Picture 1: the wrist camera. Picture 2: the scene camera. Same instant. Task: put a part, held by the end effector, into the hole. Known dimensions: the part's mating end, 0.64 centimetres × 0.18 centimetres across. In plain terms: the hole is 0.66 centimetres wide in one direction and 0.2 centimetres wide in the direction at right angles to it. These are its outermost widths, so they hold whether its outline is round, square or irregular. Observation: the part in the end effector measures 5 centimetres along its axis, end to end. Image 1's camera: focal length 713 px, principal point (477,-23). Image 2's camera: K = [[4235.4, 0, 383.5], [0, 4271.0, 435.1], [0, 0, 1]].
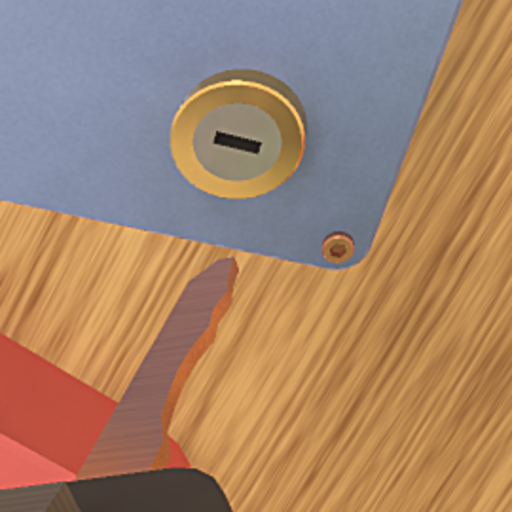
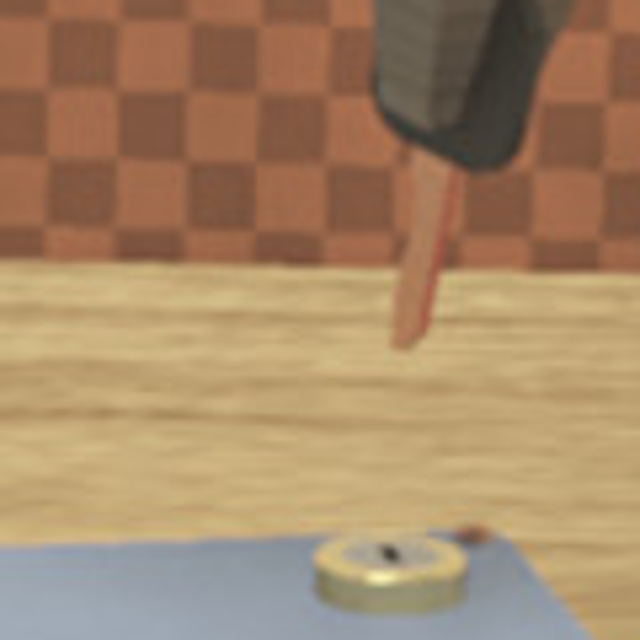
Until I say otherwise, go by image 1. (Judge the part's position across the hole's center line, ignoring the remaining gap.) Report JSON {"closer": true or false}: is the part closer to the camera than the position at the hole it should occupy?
{"closer": false}
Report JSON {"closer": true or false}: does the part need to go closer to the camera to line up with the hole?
{"closer": true}
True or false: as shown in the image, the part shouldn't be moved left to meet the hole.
False
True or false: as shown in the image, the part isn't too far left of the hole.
True
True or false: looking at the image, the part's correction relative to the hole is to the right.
False
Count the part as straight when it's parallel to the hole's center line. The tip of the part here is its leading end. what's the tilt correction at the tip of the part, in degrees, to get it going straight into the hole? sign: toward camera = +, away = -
-7°
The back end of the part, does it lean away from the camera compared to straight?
Yes
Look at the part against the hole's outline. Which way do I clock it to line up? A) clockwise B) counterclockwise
A
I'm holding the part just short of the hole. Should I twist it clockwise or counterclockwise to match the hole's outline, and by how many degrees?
Clockwise, 32 degrees.
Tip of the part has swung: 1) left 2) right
2
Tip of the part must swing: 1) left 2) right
1
